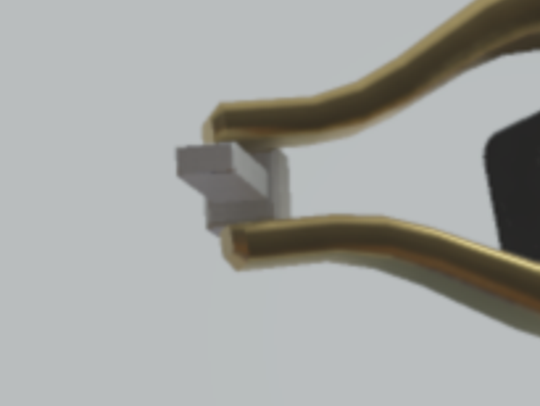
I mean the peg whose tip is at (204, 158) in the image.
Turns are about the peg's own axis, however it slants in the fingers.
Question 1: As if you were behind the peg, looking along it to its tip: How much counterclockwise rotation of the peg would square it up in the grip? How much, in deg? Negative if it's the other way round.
-7
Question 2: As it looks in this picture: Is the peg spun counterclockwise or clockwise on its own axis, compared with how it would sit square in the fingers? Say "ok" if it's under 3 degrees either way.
clockwise
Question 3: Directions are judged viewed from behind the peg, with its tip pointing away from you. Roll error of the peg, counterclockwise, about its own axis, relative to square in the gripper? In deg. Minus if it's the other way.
+7
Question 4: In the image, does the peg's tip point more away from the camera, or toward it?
toward
